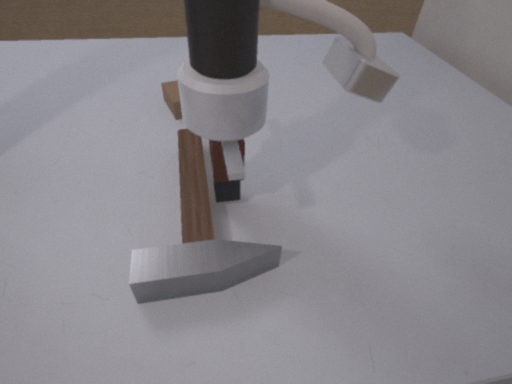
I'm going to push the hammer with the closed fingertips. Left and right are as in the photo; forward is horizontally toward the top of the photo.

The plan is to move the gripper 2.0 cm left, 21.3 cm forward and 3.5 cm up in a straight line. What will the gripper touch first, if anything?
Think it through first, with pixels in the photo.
Path of the gripper's tip: [226, 194] to [221, 67]
Height above the table: 0.7 cm to 4.2 cm
Nothing is in the way.
Answer: Nothing
